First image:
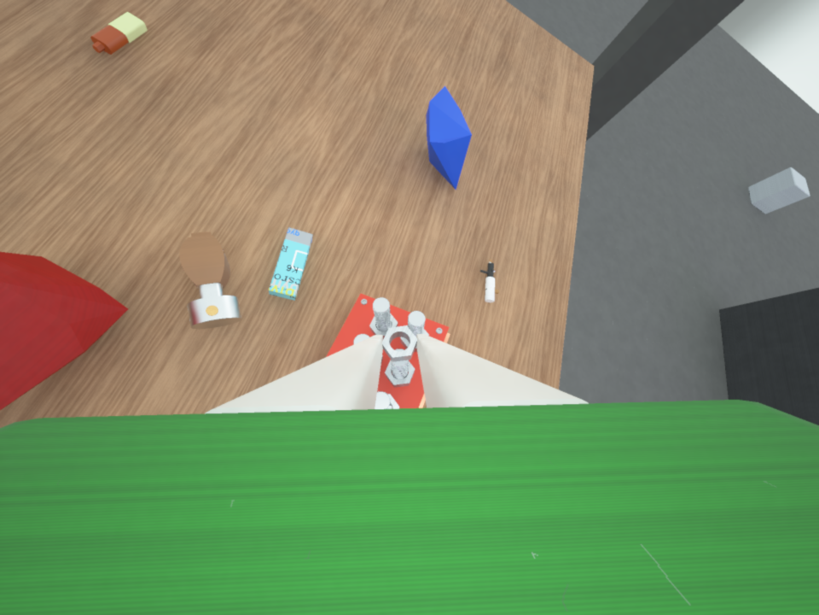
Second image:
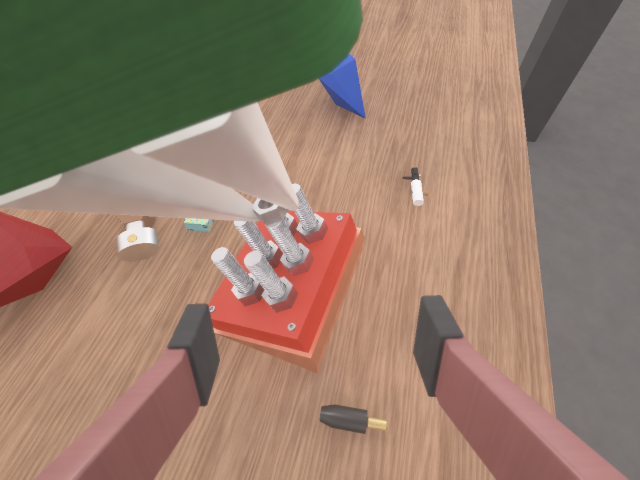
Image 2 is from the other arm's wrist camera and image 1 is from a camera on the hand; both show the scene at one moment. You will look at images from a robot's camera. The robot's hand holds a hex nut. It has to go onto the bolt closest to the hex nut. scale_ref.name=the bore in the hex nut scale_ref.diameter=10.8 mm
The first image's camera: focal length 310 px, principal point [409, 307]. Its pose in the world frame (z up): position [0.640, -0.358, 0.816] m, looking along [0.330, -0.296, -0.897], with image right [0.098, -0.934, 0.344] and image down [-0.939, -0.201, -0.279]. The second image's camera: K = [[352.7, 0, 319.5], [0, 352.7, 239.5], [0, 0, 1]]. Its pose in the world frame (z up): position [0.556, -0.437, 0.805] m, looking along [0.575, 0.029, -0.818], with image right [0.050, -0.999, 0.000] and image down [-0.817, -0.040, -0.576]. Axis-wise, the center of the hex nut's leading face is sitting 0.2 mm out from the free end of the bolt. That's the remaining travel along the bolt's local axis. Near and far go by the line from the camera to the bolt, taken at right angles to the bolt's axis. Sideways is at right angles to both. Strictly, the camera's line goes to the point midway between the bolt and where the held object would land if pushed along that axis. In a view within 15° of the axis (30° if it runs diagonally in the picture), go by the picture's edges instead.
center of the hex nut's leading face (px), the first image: [399, 346]
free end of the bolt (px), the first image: [399, 357]
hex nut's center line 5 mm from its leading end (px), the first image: [399, 343]
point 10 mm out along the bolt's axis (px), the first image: [399, 351]
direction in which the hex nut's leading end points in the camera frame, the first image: [-0.02, 0.43, 0.90]
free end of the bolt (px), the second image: [273, 221]
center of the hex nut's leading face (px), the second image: [274, 213]
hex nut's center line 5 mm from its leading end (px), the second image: [270, 206]
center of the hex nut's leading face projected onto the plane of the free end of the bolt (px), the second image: [274, 213]
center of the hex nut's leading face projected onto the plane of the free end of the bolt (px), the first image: [399, 346]
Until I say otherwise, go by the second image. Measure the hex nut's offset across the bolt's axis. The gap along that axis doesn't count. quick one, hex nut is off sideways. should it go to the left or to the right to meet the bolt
to the left
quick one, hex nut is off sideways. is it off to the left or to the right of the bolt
to the right
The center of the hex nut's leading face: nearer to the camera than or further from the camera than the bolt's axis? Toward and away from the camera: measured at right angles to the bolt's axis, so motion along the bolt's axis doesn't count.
further
